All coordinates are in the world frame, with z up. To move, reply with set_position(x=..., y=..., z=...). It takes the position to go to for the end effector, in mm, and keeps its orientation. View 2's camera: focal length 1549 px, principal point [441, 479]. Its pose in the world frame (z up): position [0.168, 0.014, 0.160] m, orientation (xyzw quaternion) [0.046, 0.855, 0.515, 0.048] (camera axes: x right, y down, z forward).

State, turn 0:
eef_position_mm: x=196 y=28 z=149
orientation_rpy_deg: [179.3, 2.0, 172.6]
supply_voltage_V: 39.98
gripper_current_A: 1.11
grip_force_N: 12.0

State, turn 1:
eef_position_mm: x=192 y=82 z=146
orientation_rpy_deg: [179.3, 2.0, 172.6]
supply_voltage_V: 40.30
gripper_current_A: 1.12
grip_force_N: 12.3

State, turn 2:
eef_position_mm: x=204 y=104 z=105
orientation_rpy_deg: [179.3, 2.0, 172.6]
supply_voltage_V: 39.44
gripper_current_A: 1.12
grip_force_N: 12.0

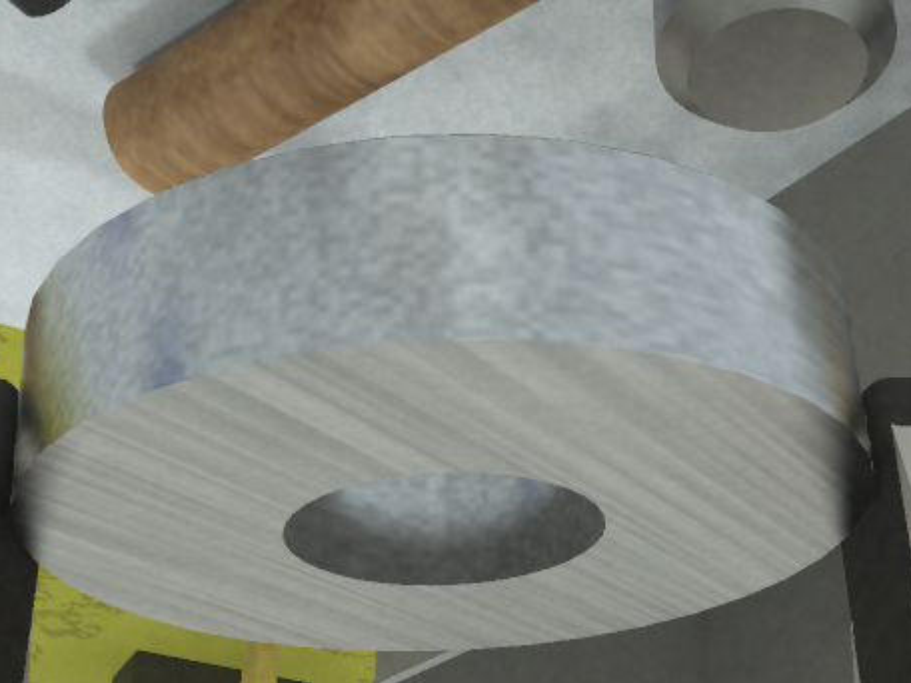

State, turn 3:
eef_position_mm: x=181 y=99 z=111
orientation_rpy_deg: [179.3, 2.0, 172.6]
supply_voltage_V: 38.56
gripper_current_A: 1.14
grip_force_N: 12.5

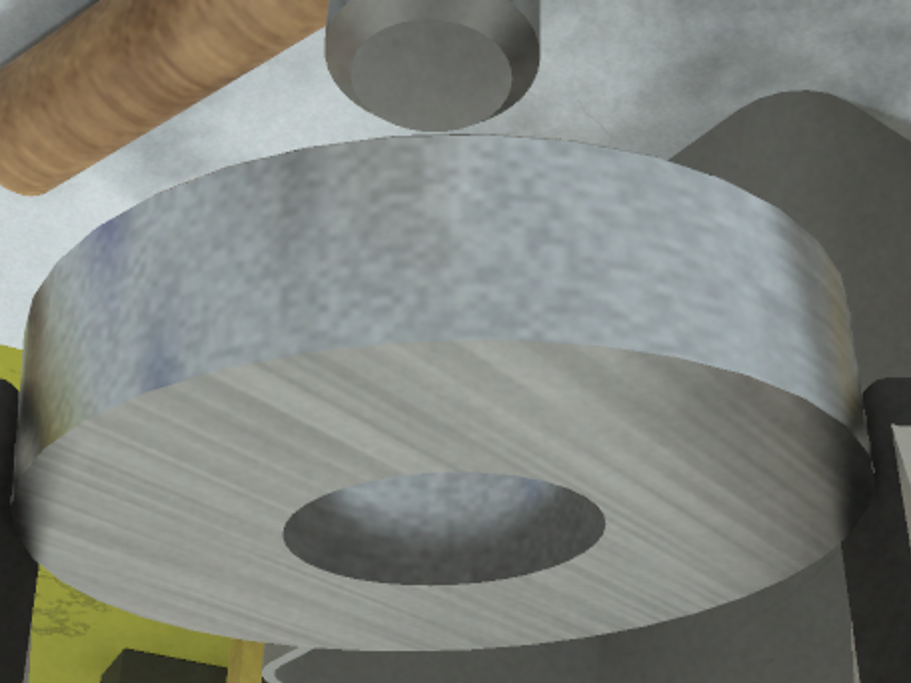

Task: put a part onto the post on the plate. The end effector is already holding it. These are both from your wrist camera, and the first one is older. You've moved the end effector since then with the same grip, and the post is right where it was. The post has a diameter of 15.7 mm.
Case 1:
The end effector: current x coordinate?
181

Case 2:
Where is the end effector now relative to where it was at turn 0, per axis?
x=-15 y=71 z=-38
